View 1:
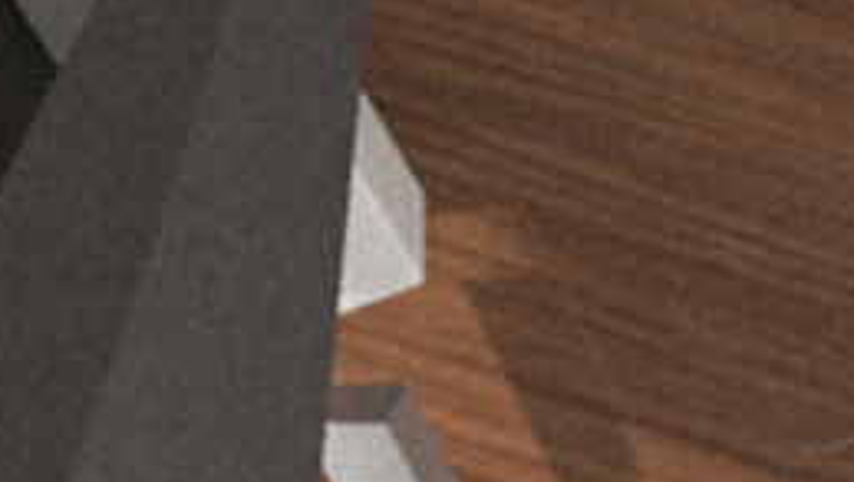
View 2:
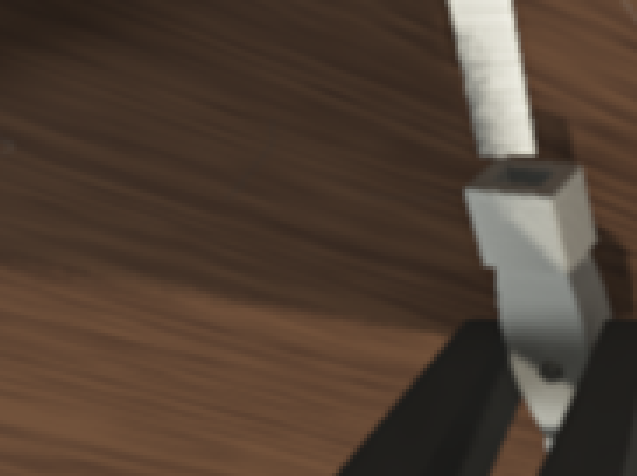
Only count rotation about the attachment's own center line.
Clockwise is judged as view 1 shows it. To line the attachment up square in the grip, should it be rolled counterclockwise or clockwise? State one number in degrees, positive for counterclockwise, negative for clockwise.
-10.5

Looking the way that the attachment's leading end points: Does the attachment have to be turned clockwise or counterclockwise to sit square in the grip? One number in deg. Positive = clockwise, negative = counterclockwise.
10.5

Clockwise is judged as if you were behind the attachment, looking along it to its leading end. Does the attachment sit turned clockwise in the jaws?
No
